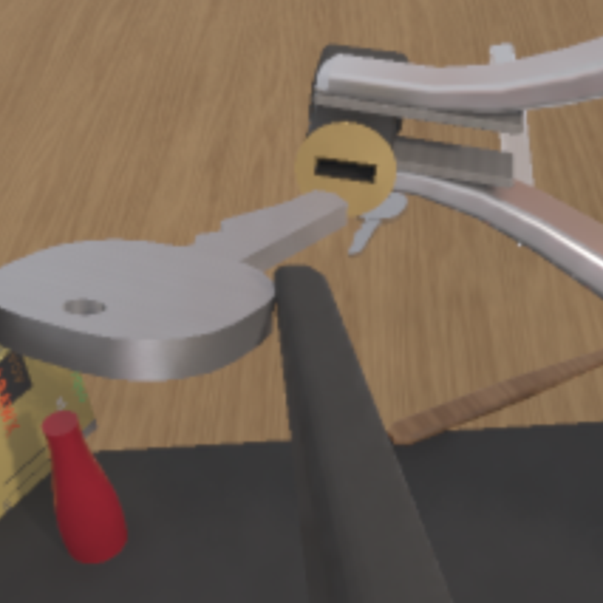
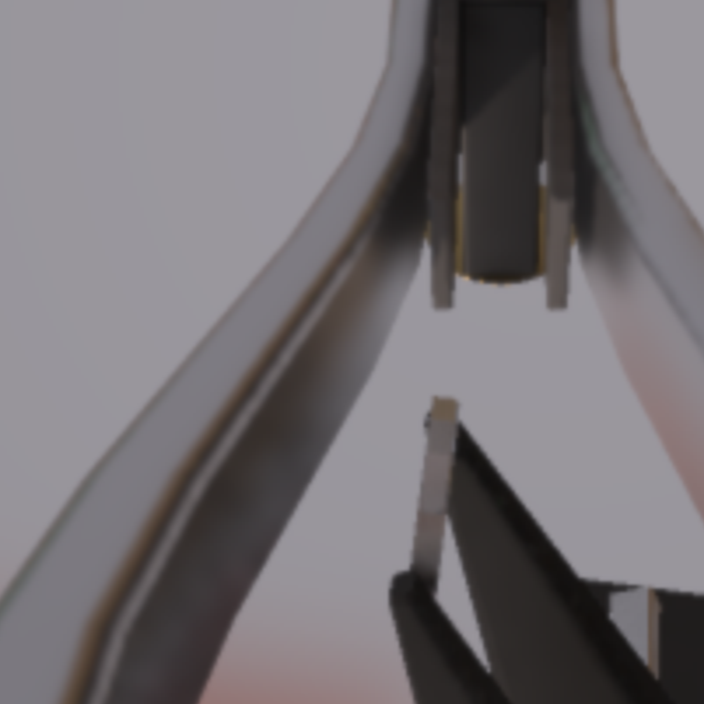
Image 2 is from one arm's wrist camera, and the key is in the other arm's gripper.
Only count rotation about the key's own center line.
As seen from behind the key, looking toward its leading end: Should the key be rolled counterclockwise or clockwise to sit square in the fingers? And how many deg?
Counterclockwise, 2.8°

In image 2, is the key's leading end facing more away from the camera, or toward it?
Toward
